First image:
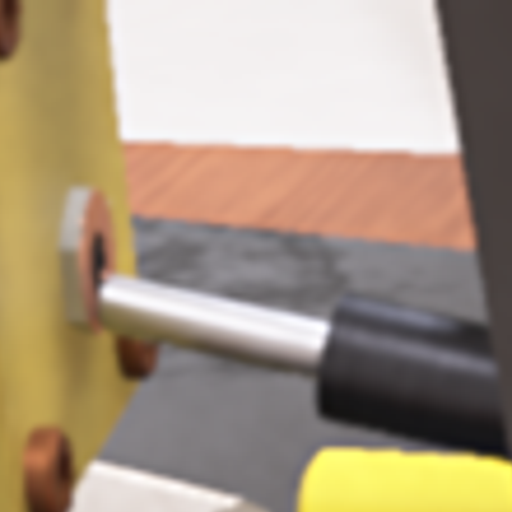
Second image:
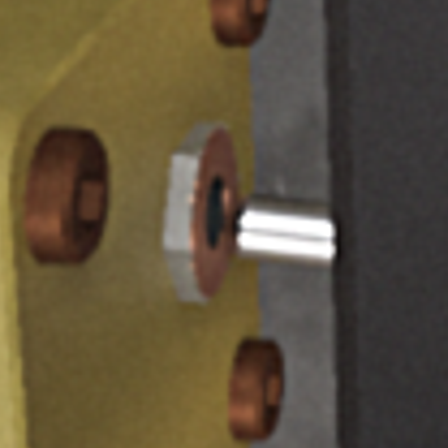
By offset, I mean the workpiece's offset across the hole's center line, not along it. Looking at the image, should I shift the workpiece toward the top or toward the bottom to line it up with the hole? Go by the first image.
Shift it toward the top of the image.
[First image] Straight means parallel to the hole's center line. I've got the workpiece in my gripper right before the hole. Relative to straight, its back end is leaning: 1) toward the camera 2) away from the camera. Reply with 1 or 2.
1
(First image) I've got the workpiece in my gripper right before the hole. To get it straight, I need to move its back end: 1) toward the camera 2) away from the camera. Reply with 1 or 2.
2
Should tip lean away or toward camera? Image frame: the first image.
toward
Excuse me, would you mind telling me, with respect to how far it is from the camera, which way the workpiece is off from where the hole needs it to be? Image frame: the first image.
Too near the camera
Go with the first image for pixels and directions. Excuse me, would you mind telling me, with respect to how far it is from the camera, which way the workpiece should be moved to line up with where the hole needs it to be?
Farther from the camera
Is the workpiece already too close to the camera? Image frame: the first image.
Yes
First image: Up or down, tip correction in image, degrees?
Down 12°
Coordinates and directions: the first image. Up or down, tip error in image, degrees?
Up 12°
